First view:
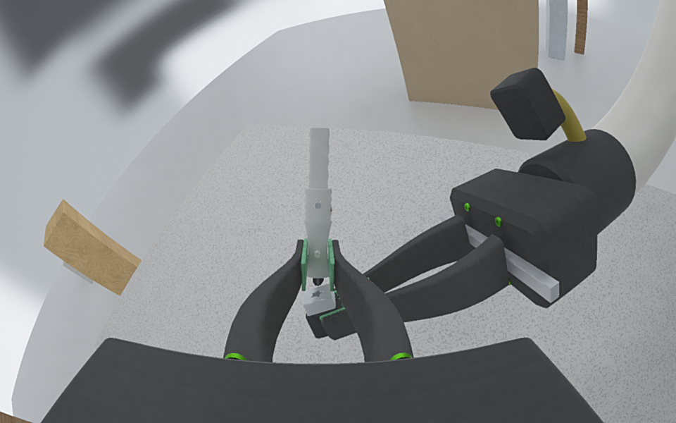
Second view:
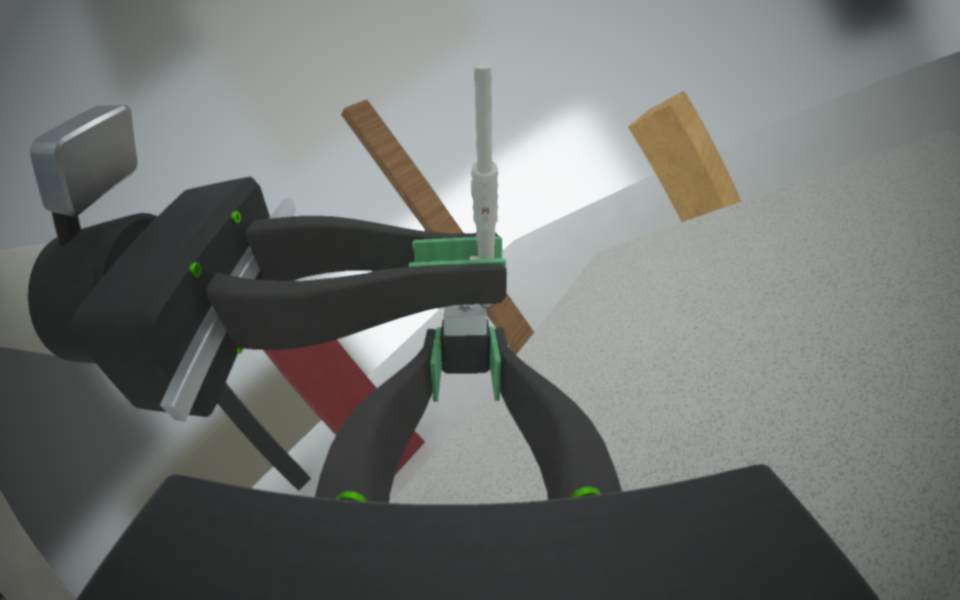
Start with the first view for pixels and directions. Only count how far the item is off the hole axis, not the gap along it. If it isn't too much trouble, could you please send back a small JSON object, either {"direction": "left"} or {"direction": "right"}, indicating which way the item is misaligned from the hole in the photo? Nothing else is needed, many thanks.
{"direction": "right"}
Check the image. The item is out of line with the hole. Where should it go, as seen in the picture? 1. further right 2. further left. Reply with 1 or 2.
2
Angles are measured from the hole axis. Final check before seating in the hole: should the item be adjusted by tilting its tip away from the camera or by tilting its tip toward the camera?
It should be adjusted by tilting its tip 6° toward the camera.
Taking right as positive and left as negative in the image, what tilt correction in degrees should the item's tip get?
19°
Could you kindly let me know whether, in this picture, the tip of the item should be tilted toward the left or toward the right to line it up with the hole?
The tip should be tilted toward the right.
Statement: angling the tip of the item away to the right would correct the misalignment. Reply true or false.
true
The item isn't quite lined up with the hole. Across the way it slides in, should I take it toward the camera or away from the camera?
toward
